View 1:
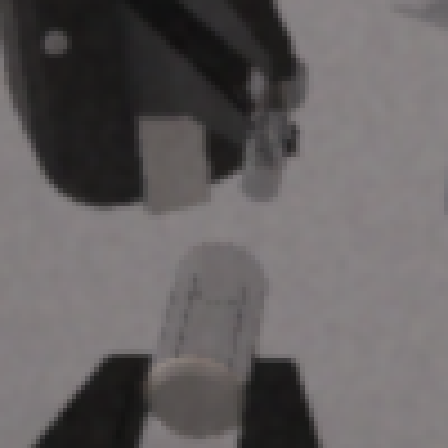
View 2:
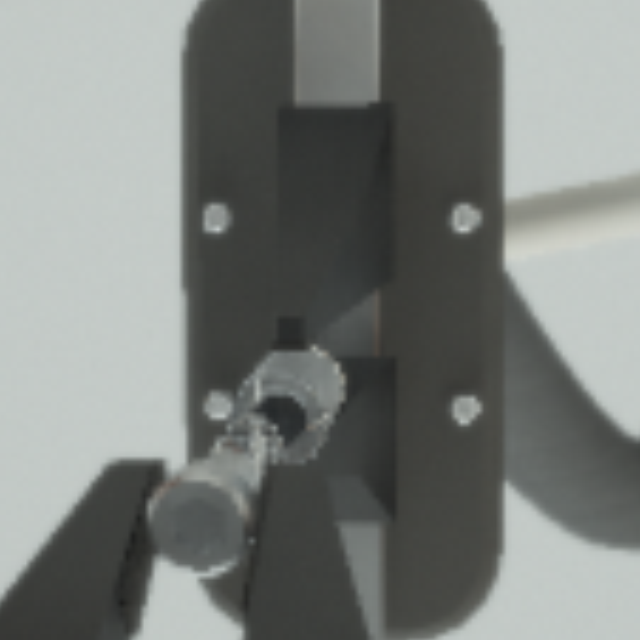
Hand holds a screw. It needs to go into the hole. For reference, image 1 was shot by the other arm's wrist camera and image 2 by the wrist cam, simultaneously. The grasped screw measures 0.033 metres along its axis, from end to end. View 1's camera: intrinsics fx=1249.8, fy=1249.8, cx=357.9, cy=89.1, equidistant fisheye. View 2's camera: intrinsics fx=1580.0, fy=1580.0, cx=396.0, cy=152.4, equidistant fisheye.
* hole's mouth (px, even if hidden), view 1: x=221, y=278
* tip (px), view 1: x=259, y=185
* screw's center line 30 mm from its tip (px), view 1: x=278, y=84
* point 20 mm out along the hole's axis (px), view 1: x=239, y=192
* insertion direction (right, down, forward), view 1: [-0.04, 0.47, -0.88]
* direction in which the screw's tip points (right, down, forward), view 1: [-0.04, 0.47, -0.88]
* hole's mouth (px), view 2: x=277, y=421
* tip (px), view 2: x=252, y=441
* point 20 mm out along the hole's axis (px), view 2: x=254, y=460
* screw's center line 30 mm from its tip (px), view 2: x=204, y=515
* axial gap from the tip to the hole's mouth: 22 mm
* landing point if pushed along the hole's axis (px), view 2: x=278, y=401
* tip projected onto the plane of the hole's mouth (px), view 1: x=240, y=278
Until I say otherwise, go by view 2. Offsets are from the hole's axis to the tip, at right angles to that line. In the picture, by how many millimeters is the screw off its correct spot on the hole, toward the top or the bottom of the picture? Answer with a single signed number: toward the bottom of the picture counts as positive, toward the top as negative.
-3 mm
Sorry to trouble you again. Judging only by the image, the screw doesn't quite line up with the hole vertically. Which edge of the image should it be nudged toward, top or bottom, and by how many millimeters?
Bottom, 3 mm
